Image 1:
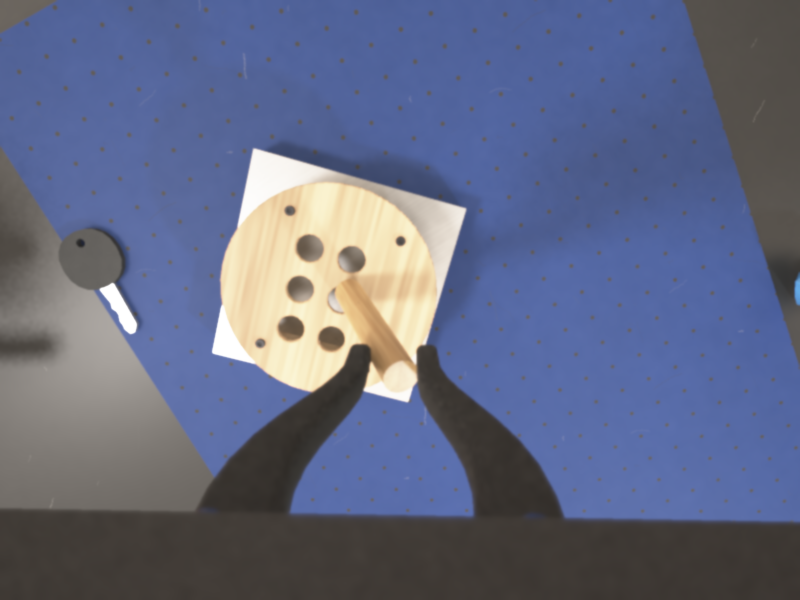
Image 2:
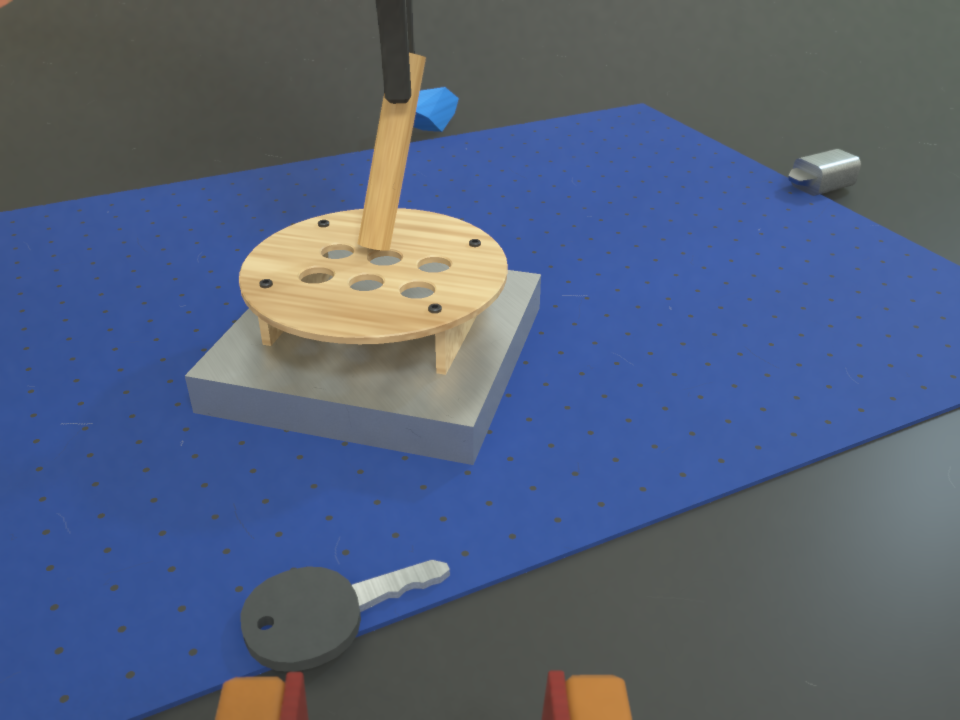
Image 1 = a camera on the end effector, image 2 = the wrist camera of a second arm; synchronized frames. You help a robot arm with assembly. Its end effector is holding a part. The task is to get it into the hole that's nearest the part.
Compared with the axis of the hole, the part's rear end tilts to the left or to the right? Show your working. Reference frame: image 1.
Tip at [348, 291]
50 mm back along its center line: [389, 357]
If it were straight, that would be at [332, 327]
The difference has a component of 55.0 px to the right
At about 3.4 px/mm, that's 55.0 / 3.4 = 16.2 mm
Its rear end leans asin(16.2 / 50) = 19° that way, so its tip points to the left
So: Right
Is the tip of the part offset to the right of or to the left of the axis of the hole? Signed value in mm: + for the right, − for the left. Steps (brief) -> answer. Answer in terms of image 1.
Tip at [348, 291], hole at [341, 300]
Gap along the axis ≈ 2.2 mm
Pushed straight in, it lands at [349, 290]
Its miss has a component of 8.0 px to the right
Scale that way ≈ 2.54 px/mm
Offset = 8.0 / 2.54 = 3.1 mm
So: 3.1
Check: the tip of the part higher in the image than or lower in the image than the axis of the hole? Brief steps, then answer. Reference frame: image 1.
Tip at [348, 291], hole at [341, 300]
Gap along the axis ≈ 2.2 mm
Pushed straight in, it lands at [349, 290]
Its miss has a component of 9.6 px toward the top of the picture
Scale that way ≈ 2.48 px/mm
Offset = 9.6 / 2.48 = 3.9 mm
So: Higher
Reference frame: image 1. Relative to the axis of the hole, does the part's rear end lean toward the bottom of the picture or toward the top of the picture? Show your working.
Tip at [348, 291]
50 mm back along its center line: [389, 357]
If it were straight, that would be at [332, 327]
The difference has a component of 33.7 px toward the bottom of the picture
At about 3.24 px/mm, that's 33.7 / 3.24 = 10.4 mm
Its rear end leans asin(10.4 / 50) = 12° that way, so its tip points toward the top of the picture
So: Down
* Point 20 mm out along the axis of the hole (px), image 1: [335, 313]
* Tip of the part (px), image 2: [373, 246]
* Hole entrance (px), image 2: [385, 256]
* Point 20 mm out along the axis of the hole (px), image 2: [381, 199]
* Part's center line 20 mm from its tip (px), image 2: [384, 185]
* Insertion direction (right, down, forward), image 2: [0.00, 0.82, 0.57]
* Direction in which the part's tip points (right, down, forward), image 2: [-0.21, 0.94, 0.26]
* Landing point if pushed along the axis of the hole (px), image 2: [374, 252]
